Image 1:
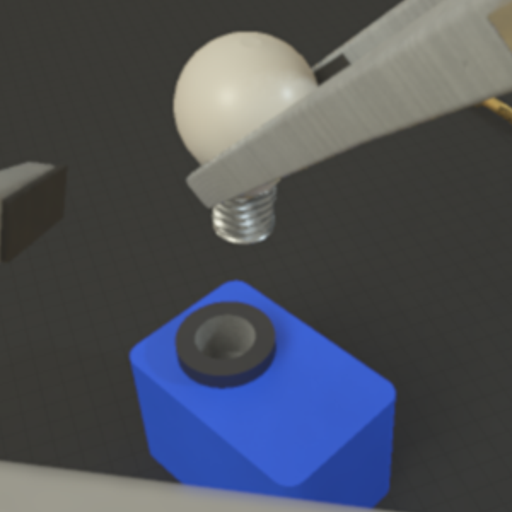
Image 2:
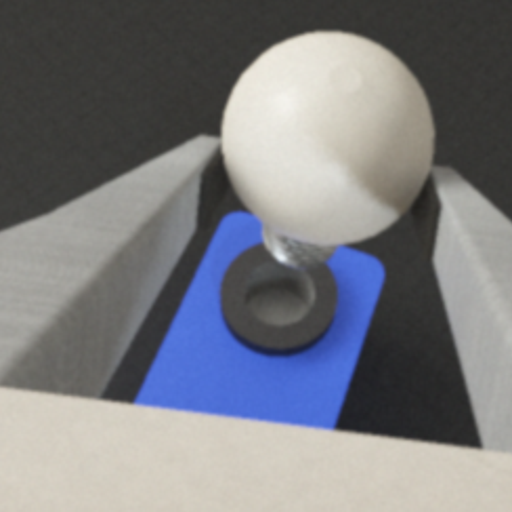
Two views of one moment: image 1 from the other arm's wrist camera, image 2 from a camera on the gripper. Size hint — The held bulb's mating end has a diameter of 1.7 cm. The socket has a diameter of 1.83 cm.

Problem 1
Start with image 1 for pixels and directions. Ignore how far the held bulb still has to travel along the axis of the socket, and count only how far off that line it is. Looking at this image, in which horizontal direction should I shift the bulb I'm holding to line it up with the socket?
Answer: To the left.
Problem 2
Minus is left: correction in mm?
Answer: -8 mm
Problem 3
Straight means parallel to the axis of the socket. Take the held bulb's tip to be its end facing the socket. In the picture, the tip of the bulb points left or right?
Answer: left
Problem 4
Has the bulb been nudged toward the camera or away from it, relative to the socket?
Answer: Toward it
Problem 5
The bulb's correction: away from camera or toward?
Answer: Away from the camera.
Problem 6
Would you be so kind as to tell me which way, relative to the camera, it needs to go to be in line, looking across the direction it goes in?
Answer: Away from the camera
